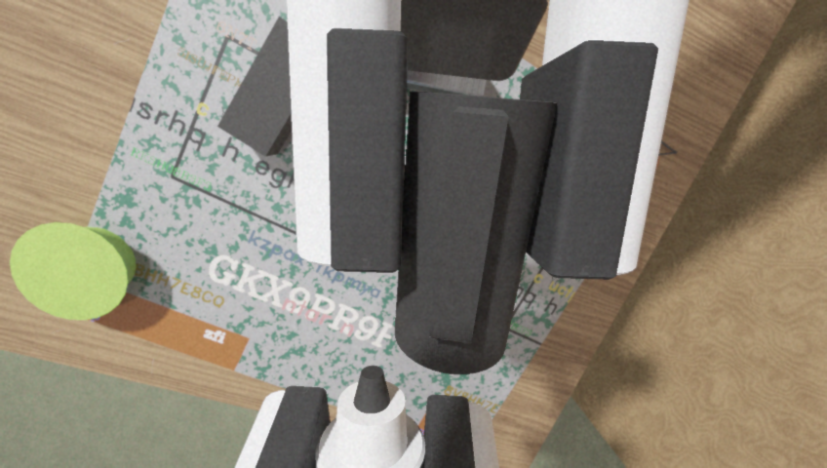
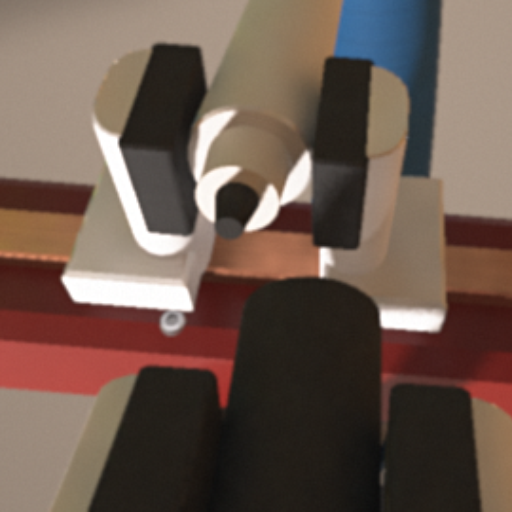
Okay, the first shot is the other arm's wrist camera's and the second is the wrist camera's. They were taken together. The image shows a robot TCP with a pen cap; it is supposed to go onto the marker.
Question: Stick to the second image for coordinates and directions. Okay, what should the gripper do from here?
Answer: Swing the pen cap's rear end 3 degrees to the left and 8 degrees nearer to the camera, pivoting on its leading end. Move the pen cap 13.3 mm to the left and 1.8 mm nearer to the camera. Then slide it straight on.

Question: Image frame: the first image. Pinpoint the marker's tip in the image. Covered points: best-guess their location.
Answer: [372, 372]

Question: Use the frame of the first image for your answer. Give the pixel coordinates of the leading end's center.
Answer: [449, 335]

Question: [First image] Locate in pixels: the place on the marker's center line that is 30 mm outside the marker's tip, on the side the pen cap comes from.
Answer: [374, 206]

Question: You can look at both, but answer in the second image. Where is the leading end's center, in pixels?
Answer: [312, 315]

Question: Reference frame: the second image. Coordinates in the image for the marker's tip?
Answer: [228, 228]

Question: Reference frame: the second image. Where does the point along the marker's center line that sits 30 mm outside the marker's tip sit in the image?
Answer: [164, 440]

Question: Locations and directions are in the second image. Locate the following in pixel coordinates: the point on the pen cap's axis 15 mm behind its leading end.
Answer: [301, 438]

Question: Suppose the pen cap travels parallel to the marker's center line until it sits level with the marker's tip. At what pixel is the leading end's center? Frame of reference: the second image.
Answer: [320, 256]

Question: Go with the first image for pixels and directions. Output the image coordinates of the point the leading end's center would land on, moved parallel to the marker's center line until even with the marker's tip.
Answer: [445, 389]

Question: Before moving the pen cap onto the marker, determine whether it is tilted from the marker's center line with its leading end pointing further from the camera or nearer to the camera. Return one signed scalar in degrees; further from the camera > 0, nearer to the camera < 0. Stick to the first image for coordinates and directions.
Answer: 8

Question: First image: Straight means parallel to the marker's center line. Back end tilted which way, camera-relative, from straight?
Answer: Toward the camera.
